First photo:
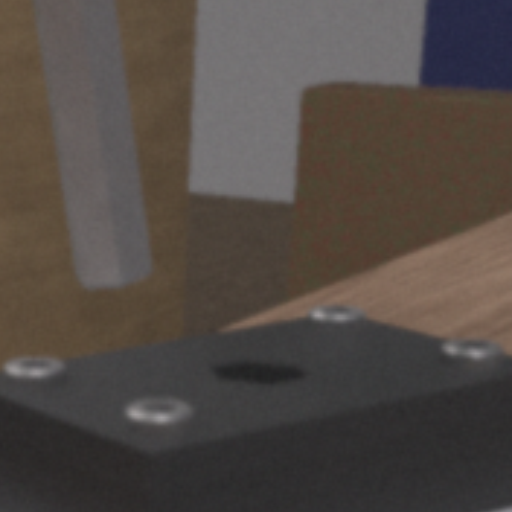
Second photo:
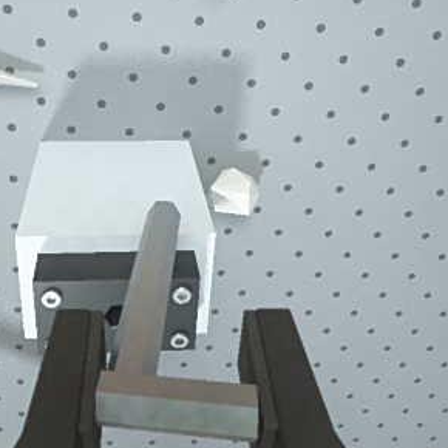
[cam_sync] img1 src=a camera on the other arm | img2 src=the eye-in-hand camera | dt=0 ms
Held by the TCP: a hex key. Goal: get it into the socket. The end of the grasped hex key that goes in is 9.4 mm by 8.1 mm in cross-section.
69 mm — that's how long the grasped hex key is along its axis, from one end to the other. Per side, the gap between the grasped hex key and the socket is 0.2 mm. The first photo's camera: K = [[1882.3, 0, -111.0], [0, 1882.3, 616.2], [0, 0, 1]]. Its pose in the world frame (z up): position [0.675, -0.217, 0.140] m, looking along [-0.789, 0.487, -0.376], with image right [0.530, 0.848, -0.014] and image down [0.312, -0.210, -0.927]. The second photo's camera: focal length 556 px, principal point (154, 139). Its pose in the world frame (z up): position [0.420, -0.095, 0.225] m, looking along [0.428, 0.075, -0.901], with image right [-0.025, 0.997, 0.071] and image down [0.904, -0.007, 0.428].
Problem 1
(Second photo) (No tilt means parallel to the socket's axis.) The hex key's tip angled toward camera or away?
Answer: away
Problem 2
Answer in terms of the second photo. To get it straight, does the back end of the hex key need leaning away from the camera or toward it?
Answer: Away from the camera
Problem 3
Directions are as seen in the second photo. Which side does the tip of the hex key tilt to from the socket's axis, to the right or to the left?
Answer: right
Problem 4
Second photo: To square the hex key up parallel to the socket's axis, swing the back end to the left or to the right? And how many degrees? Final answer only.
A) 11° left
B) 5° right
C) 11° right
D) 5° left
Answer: C
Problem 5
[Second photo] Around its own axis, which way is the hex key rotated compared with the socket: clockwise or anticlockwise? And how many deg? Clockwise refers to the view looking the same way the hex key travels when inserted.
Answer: anticlockwise, 2°
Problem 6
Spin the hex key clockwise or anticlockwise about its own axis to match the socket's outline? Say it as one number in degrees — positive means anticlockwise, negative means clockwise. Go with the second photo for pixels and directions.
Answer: -2
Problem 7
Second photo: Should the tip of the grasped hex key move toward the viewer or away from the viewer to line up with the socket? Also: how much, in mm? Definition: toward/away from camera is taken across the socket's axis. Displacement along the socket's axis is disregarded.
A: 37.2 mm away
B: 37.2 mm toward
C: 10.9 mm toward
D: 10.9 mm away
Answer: A
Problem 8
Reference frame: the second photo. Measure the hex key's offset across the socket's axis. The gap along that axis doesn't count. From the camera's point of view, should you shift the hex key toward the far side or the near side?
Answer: The far side
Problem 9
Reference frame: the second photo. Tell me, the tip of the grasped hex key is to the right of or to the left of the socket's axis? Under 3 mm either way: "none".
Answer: right
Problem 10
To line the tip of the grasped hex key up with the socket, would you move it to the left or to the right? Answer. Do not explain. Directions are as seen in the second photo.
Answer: left
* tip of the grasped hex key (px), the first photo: (114, 277)
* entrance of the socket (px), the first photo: (259, 370)
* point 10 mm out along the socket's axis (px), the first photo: (265, 267)
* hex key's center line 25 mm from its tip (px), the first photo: (82, 60)
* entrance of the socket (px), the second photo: (119, 316)
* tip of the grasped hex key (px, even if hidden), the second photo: (164, 212)
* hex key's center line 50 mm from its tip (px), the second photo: (137, 342)
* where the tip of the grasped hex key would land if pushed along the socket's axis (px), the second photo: (164, 210)
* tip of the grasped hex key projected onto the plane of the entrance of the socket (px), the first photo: (114, 285)
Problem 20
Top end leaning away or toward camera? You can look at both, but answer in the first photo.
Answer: toward
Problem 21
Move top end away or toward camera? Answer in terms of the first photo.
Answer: away
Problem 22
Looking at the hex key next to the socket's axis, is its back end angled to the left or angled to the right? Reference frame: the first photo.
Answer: left
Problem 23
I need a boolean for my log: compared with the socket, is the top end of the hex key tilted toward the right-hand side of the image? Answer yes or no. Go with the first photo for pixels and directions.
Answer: no
